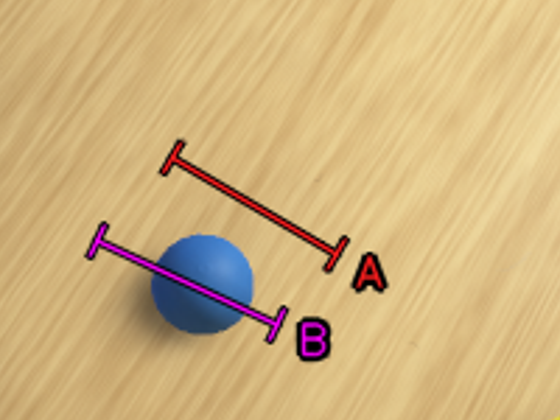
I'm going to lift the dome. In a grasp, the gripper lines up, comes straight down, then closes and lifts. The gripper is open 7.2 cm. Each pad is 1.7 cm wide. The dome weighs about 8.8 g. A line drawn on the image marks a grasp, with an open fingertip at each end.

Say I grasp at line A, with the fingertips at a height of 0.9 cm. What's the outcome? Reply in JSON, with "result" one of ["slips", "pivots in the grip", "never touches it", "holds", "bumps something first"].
{"result": "never touches it"}
